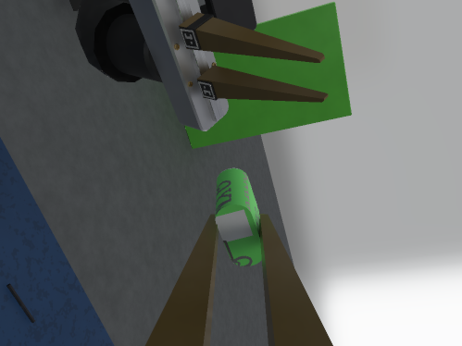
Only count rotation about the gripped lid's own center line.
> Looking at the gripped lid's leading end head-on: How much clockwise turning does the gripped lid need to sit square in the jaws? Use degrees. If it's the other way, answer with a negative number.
-16.5
